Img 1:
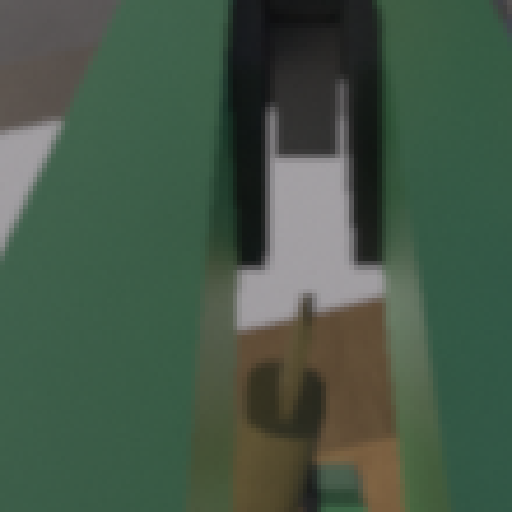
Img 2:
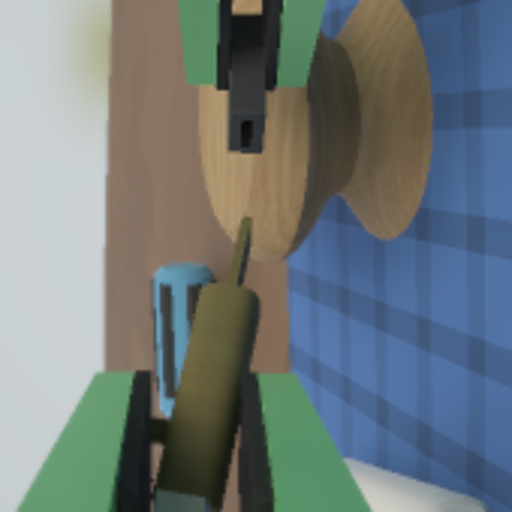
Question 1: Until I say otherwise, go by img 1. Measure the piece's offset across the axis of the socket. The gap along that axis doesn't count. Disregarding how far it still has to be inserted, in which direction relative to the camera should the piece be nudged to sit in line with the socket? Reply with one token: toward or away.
away

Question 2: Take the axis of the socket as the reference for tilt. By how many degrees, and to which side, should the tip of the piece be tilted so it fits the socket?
11° to the left

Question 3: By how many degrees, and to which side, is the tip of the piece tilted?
11° to the right

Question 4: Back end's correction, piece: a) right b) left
a
